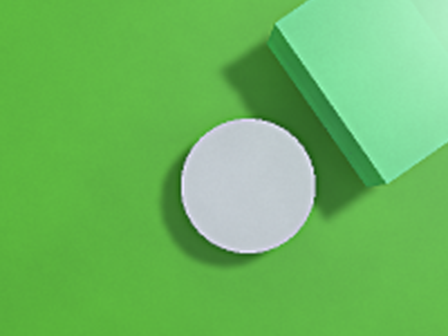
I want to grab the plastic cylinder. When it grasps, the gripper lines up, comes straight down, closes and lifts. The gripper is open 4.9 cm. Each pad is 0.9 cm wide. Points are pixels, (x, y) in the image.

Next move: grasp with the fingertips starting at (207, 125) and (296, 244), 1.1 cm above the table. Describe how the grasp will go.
It's held firmly, and lifts cleanly.
